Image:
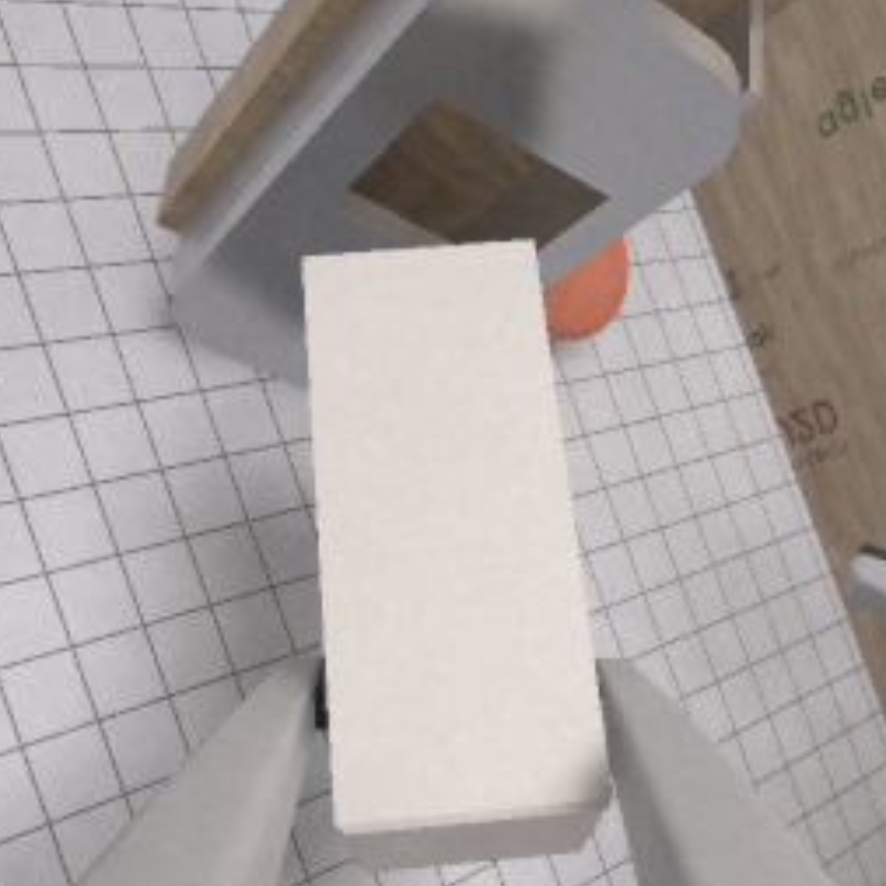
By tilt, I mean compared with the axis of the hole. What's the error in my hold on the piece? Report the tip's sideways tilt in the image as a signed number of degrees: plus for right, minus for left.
-11°
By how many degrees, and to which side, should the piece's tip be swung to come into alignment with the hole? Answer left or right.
11 degrees, right
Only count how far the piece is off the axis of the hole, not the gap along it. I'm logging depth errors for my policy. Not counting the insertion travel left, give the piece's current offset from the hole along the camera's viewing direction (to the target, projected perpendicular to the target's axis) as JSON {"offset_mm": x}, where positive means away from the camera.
{"offset_mm": -2.8}
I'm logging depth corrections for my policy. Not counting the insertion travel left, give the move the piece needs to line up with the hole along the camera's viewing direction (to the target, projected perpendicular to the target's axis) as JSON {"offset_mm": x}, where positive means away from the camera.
{"offset_mm": 2.8}
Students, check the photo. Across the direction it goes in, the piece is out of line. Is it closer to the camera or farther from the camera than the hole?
Closer
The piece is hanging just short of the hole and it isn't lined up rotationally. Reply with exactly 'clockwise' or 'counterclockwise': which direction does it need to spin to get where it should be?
clockwise
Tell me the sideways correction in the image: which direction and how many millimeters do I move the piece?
Right, 5.5 mm
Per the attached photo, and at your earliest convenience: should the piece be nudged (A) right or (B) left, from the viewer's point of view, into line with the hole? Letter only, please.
A
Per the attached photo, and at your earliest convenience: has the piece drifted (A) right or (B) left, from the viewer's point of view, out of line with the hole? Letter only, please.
B
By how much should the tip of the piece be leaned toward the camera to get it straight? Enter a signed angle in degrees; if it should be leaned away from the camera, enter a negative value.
3°
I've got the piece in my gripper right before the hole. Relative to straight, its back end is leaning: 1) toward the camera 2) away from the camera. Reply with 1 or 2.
1
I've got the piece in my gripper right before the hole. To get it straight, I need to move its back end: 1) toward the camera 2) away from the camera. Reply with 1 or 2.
2
